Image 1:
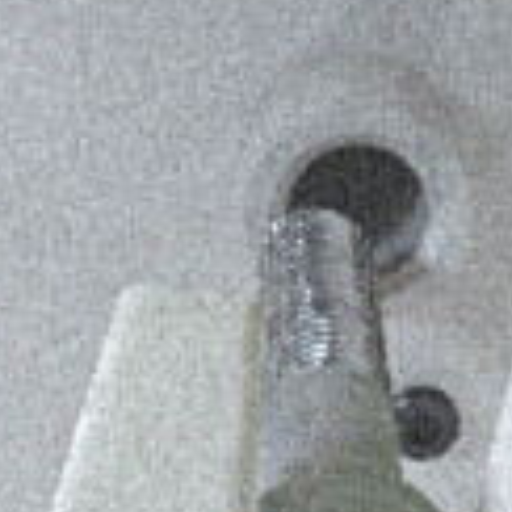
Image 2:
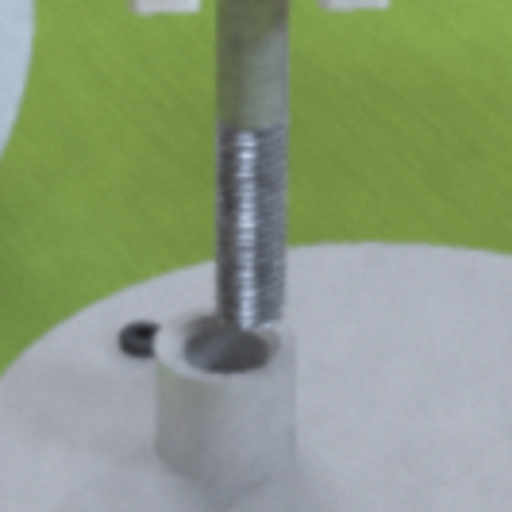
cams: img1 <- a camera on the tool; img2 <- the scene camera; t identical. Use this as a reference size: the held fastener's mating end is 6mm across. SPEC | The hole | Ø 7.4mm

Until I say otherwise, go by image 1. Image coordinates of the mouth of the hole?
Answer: (358, 220)
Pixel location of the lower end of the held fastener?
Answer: (314, 261)
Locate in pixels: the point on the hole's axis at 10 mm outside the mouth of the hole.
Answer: (368, 293)
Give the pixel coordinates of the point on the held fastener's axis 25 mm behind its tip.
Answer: (333, 478)
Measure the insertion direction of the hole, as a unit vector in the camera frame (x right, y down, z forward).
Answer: [-0.04, -0.50, 0.86]
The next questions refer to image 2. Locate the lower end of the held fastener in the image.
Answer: (250, 313)
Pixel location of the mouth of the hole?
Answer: (226, 343)
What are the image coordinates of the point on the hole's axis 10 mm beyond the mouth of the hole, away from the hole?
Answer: (226, 242)
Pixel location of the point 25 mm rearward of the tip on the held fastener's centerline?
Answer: (252, 55)
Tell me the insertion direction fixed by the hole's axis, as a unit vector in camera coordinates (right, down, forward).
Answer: [0.08, 0.84, 0.54]
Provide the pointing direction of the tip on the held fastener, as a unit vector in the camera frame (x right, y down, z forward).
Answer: [0.08, 0.84, 0.54]
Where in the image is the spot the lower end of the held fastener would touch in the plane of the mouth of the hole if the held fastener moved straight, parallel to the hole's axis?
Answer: (249, 330)
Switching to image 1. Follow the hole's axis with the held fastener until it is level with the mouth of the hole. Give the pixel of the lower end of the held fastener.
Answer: (313, 248)
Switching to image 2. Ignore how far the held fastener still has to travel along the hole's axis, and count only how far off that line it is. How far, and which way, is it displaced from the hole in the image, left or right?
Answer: 2.0 mm right
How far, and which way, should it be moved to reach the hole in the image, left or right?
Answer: 2.0 mm left
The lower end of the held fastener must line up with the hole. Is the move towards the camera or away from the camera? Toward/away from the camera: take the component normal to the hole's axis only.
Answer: towards
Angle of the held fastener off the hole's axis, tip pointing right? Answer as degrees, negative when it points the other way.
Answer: 0.0
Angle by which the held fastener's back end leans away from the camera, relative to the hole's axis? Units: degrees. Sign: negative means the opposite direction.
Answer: 0.0
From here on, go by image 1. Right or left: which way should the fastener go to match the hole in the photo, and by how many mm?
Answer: Right, 2.4 mm
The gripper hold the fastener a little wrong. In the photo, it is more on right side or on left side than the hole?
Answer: Left side
